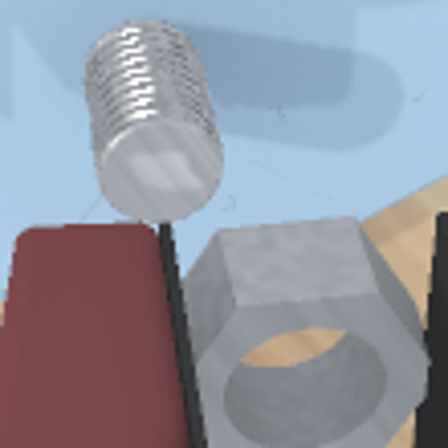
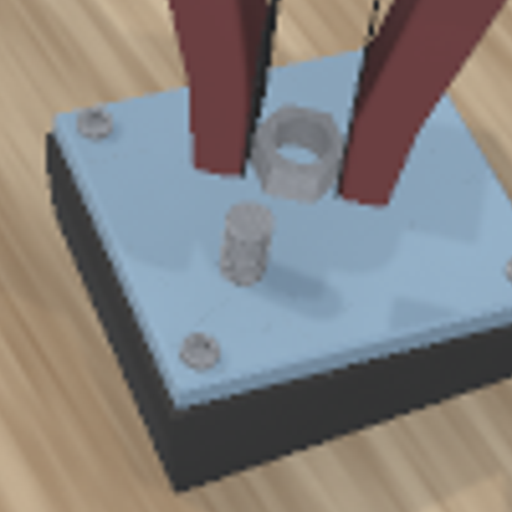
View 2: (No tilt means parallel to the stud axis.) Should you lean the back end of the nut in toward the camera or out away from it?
away

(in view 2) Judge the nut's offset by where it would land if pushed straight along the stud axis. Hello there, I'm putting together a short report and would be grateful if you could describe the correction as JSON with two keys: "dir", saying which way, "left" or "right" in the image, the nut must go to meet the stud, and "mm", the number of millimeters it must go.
{"dir": "left", "mm": 5.4}

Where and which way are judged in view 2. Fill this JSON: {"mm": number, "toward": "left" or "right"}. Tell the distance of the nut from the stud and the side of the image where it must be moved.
{"mm": 5.4, "toward": "left"}
